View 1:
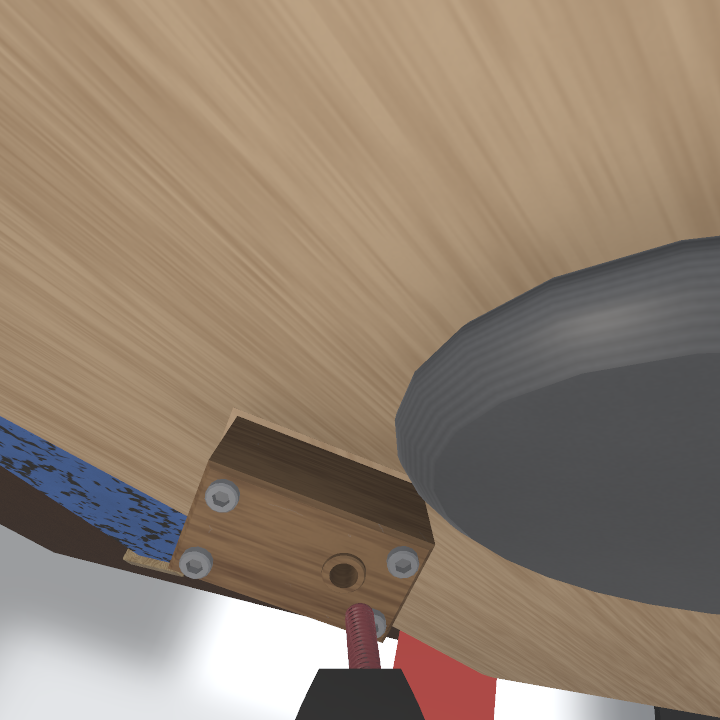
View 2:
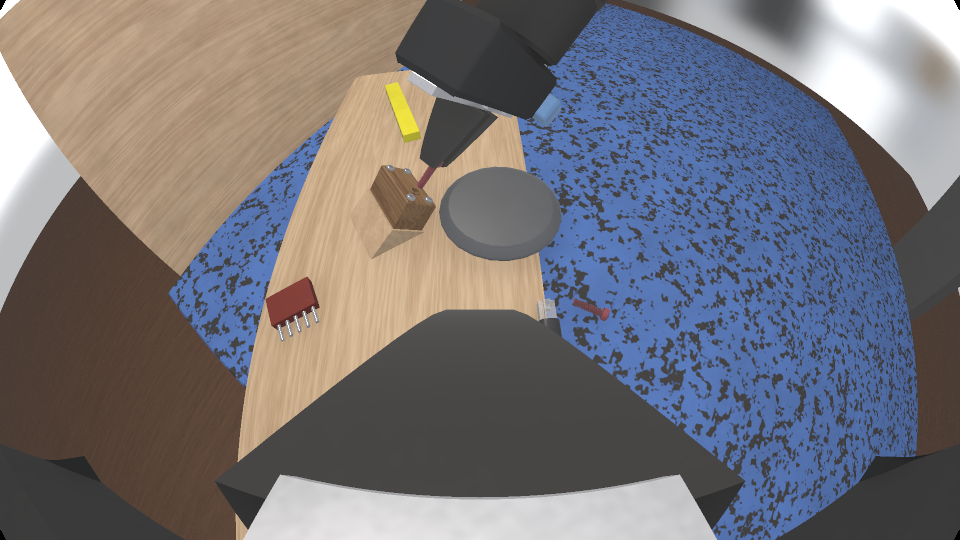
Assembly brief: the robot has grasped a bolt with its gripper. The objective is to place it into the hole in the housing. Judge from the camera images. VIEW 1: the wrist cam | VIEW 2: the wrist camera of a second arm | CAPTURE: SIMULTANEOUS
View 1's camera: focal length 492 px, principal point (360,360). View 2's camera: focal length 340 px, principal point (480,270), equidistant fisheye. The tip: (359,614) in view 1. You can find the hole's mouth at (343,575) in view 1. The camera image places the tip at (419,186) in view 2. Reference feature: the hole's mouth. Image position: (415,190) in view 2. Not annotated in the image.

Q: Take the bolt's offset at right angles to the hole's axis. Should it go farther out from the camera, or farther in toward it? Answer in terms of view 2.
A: Farther out from the camera, 5 mm.
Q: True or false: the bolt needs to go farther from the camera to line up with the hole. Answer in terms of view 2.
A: True
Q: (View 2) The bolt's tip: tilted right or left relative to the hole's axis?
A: left
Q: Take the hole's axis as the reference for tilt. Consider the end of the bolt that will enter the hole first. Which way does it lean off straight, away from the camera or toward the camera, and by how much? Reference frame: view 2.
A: Away from the camera, 3°
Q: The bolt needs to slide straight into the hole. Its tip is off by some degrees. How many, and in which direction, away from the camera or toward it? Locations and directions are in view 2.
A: 3 degrees, away from the camera.
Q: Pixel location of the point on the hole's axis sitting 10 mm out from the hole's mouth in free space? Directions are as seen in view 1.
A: (342,610)
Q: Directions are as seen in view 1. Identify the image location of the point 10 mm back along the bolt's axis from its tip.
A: (363,655)
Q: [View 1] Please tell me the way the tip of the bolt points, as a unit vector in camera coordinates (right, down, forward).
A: [-0.08, -0.27, 0.96]
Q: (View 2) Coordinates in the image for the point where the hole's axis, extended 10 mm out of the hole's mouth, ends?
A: (421,180)
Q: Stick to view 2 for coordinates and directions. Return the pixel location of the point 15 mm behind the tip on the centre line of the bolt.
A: (429,171)
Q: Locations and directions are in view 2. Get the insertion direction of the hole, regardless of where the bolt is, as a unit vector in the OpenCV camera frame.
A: [-0.53, 0.69, 0.49]
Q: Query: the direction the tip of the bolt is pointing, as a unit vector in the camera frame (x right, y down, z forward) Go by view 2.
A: [-0.59, 0.63, 0.51]
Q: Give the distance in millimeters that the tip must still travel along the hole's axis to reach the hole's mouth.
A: 7 mm
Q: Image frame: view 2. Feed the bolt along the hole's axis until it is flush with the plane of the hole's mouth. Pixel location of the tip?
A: (415,193)
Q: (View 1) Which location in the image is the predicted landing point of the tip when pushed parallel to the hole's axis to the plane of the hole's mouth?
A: (359,591)
